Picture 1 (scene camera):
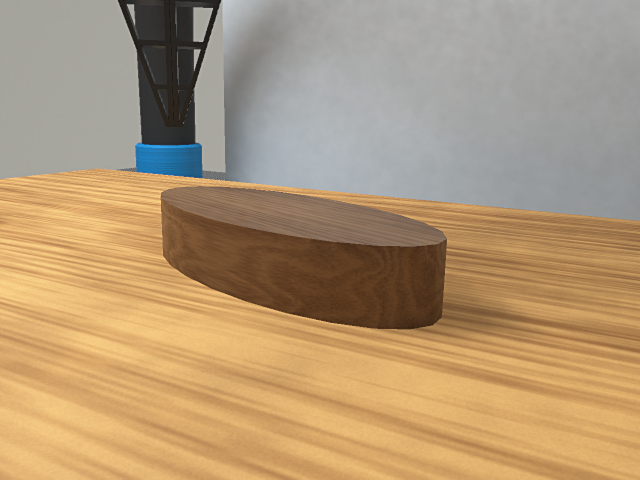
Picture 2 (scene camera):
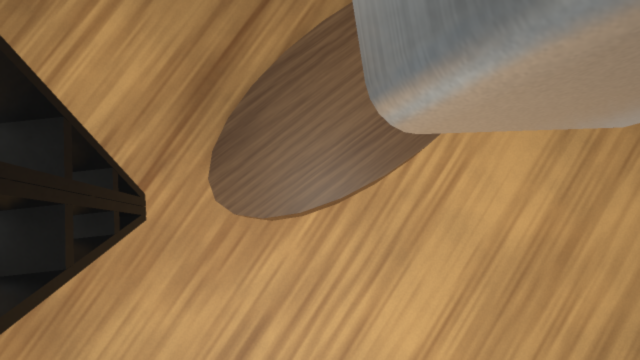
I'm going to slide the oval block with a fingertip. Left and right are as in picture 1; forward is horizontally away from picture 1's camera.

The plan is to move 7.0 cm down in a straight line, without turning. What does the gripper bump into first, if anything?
The table
